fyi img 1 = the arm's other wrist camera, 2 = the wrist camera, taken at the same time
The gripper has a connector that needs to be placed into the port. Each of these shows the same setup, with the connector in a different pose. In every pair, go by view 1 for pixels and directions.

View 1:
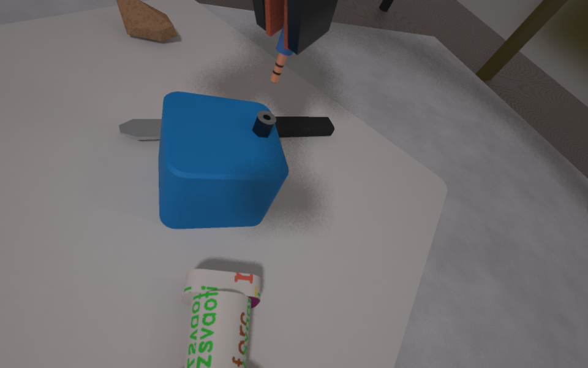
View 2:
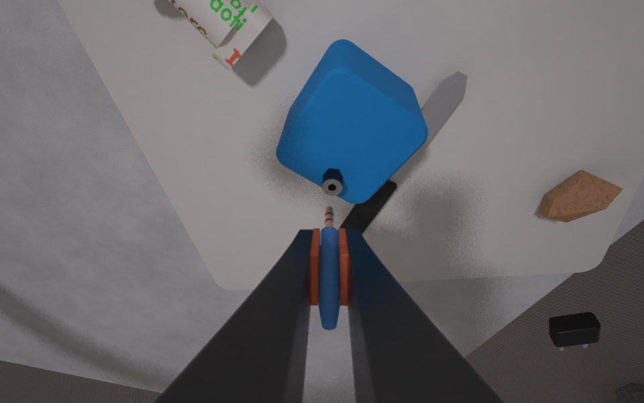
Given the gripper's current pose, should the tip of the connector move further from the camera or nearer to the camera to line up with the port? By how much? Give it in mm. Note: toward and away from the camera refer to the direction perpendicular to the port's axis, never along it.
further, 5.5 mm
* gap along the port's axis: 23.1 mm

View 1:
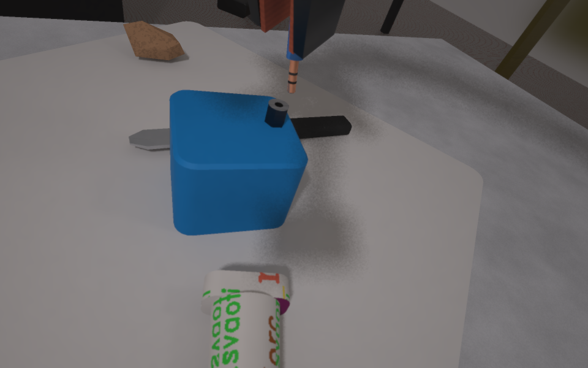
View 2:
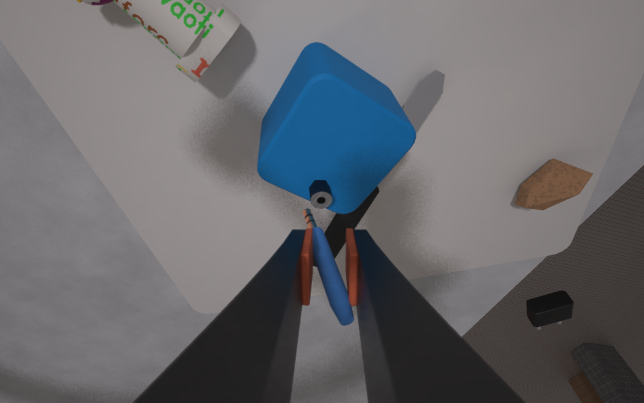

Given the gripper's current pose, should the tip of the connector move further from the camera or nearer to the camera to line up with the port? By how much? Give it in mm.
further, 7.3 mm
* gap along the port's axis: 11.4 mm

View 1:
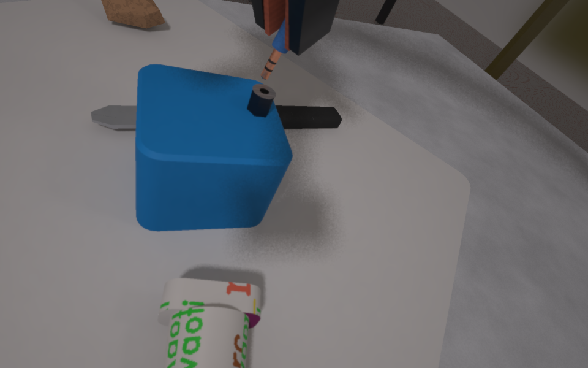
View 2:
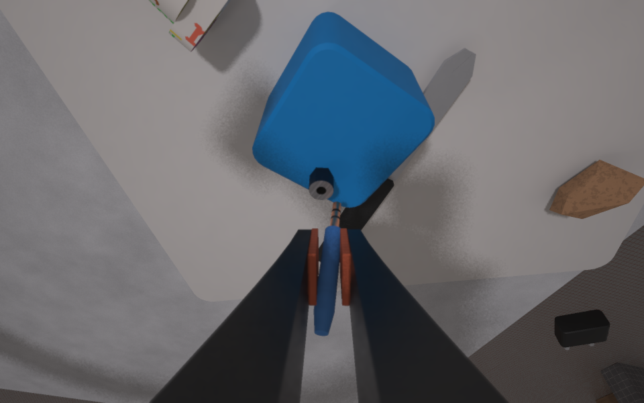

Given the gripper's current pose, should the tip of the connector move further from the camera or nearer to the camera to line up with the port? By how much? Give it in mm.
nearer, 8.6 mm
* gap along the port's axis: 0.8 mm

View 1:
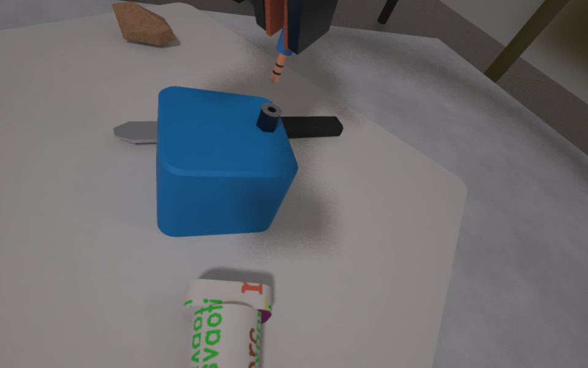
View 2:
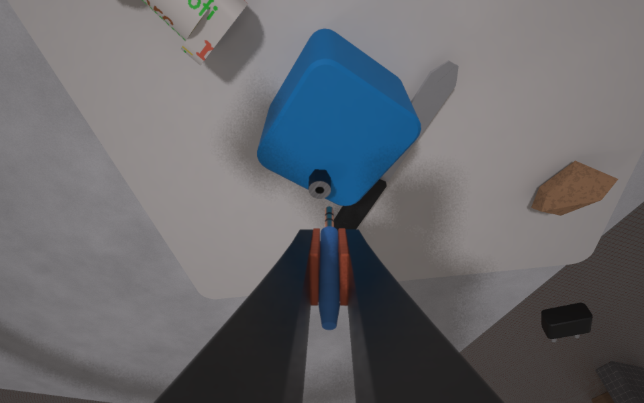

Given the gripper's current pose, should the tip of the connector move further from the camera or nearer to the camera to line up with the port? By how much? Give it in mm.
nearer, 2.7 mm
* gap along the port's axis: 11.8 mm

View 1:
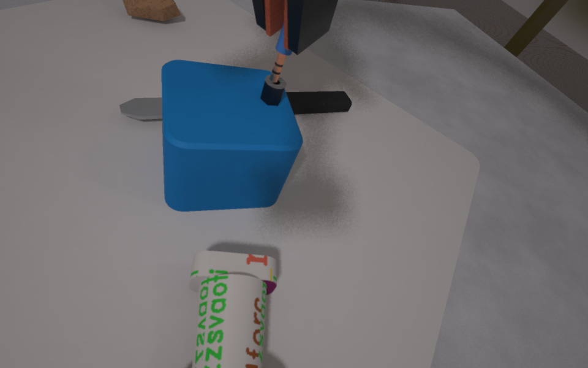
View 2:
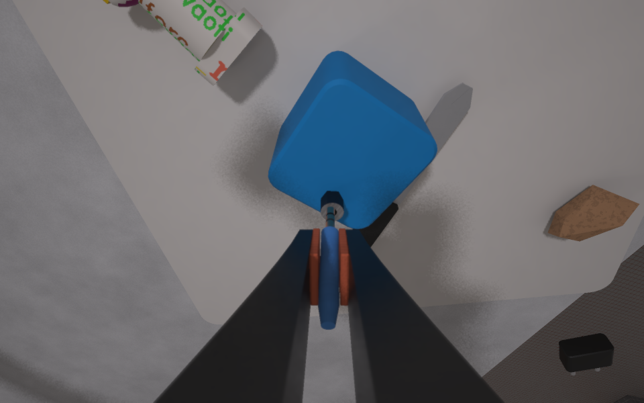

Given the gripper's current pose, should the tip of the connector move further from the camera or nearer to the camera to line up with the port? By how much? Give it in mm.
further, 3.2 mm
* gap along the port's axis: 2.1 mm

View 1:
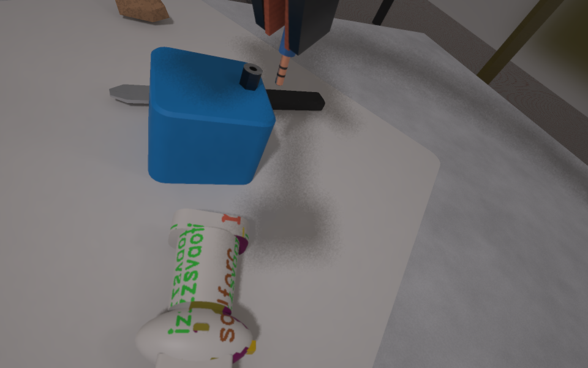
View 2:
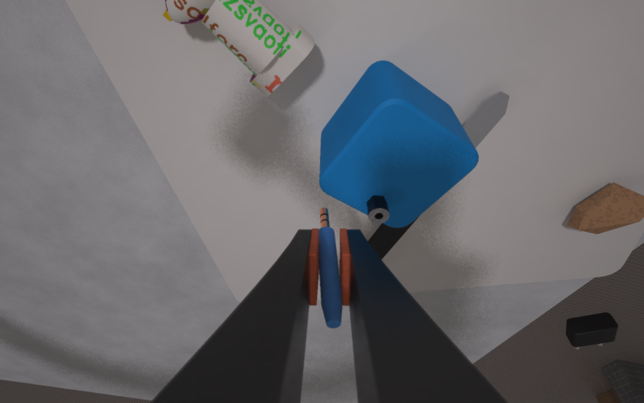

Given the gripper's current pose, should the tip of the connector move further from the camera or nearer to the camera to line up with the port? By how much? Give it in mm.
further, 25.8 mm
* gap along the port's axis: 11.3 mm
